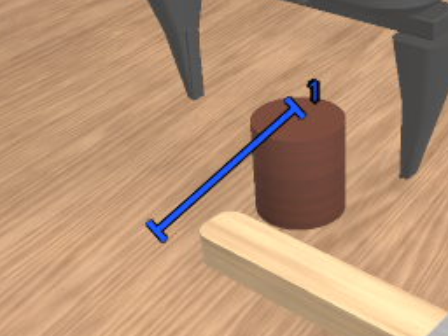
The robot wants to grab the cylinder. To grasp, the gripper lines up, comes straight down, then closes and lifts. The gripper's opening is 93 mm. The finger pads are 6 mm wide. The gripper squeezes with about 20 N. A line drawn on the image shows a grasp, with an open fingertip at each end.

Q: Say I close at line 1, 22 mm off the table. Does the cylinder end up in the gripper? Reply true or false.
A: false
